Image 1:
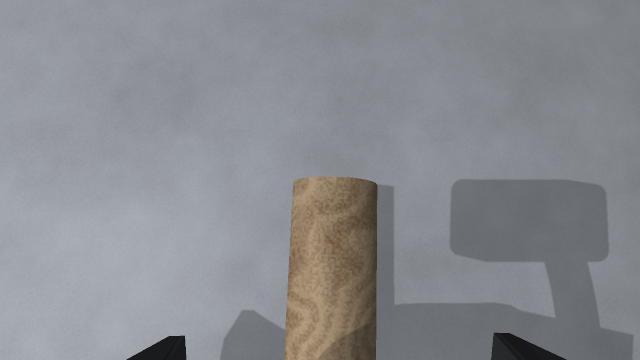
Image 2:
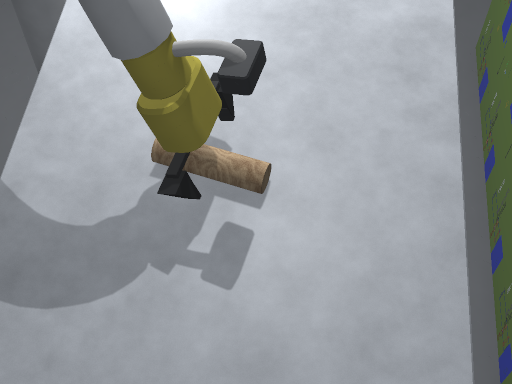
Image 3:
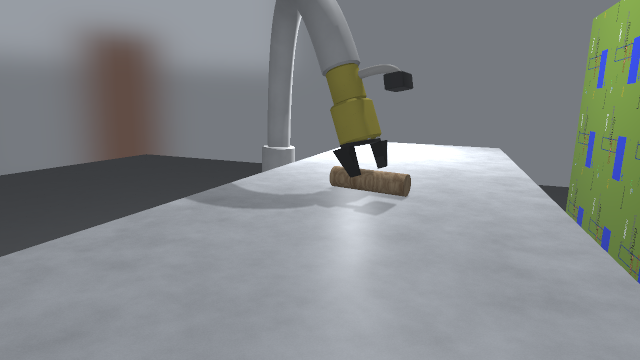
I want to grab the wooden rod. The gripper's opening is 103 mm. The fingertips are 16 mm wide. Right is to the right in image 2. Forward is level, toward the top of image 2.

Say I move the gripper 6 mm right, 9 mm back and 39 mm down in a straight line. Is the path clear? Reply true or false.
false
